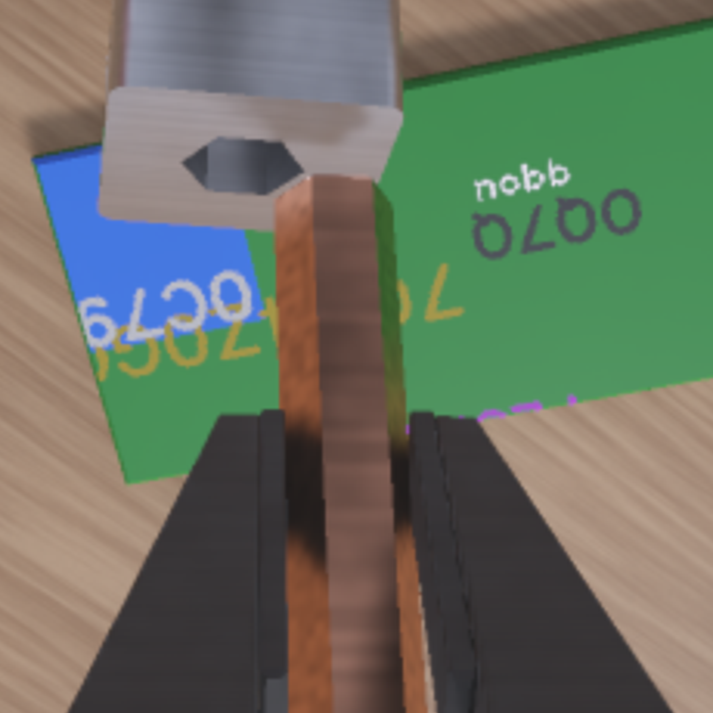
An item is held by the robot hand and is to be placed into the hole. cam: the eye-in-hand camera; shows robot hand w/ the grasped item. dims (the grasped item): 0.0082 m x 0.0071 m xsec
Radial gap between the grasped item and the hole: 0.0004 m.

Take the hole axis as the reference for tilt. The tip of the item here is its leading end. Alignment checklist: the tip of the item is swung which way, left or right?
left
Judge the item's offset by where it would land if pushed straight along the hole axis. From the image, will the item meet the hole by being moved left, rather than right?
Yes
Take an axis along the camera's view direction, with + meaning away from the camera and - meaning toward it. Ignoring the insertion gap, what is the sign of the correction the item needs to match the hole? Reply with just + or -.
+
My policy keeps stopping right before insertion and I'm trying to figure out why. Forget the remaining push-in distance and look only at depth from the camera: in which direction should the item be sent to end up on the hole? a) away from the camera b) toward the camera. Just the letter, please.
a
